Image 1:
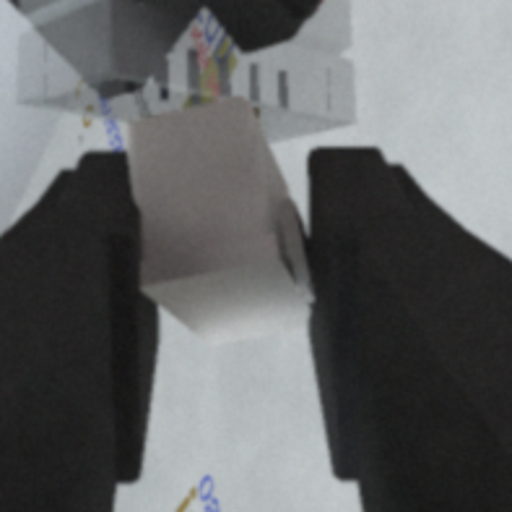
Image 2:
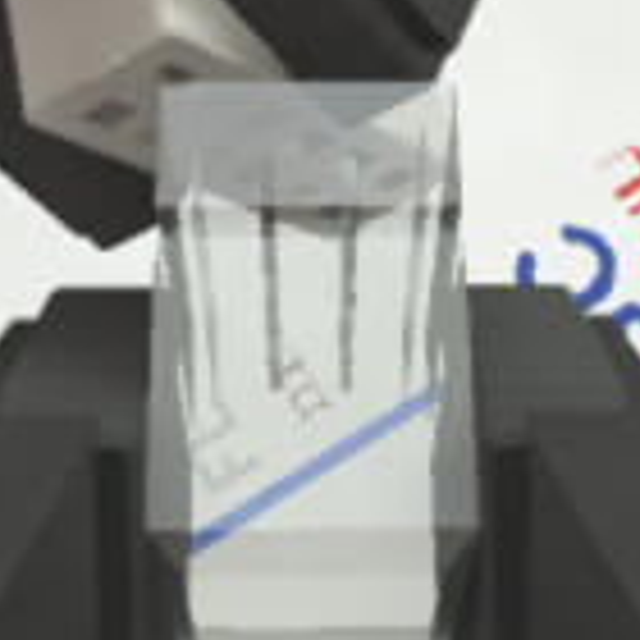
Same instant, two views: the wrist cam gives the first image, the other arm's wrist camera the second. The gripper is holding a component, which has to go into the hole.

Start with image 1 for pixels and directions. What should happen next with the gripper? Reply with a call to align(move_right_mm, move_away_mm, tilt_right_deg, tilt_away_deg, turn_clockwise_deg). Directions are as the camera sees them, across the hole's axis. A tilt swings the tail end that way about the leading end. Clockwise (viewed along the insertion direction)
align(-1.9, 2.0, -8, 8, -37)
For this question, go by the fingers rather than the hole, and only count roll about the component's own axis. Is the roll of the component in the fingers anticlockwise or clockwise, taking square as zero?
Anticlockwise
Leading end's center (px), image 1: (214, 158)
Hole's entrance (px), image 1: (194, 114)
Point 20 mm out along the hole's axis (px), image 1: (197, 324)
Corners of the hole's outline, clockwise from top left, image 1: (38, 102), (113, 77), (336, 124), (258, 143)
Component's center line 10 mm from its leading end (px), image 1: (232, 261)
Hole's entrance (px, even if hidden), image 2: (309, 224)
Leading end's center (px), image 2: (259, 149)
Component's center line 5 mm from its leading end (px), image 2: (243, 75)
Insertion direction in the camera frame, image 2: [0.00, 0.87, -0.49]
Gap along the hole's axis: 4.8 mm
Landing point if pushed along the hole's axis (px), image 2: (259, 225)
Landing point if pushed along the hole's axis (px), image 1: (213, 108)
